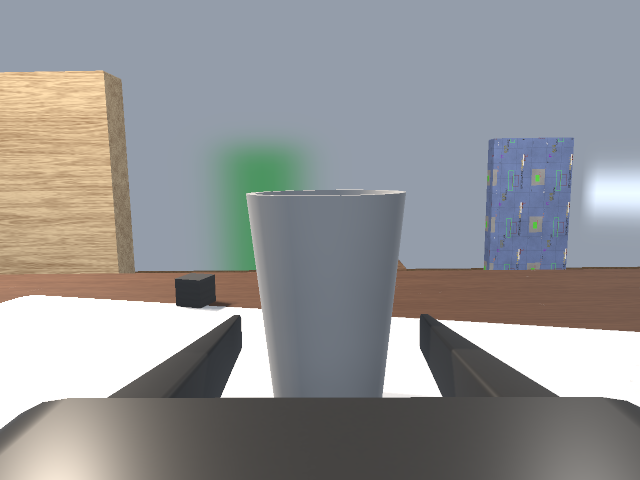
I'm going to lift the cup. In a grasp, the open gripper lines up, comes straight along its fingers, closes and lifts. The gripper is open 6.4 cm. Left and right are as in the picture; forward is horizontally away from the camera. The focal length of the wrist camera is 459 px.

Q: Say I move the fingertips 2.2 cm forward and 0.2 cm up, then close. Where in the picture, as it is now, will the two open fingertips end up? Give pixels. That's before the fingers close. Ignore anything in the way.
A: (249, 308) and (406, 307)

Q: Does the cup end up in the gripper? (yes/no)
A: yes

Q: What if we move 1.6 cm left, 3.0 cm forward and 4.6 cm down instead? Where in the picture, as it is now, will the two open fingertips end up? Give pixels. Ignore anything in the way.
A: (219, 407) and (365, 407)

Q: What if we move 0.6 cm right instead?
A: (258, 331) and (436, 330)

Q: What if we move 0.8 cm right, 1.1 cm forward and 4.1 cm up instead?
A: (265, 216) and (438, 214)

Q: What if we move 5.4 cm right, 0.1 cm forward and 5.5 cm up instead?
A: (391, 175) and (578, 173)
